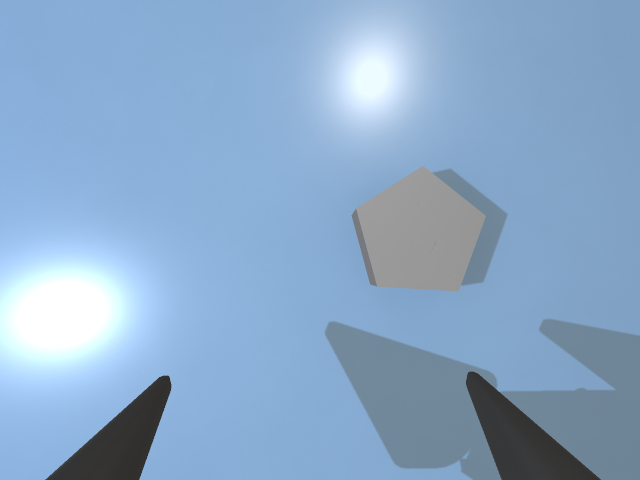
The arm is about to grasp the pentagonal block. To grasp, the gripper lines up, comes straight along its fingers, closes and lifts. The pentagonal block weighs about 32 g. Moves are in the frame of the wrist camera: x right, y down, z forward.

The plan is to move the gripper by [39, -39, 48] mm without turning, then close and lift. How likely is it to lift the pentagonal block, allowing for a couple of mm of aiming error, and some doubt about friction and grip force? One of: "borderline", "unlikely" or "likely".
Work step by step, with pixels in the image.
Open fingertips: [314, 240] and [521, 238]
Their height above the table: 16 mm
Way in: clear.
The fingers overlap it by 8 mm from their tips.
Width at the pads: 44 mm
Once gripped, the pads press on it about 20° from head-on.
Weight: about 32 g
Center of mass: [413, 235]
The pads can hold that.
Answer: likely
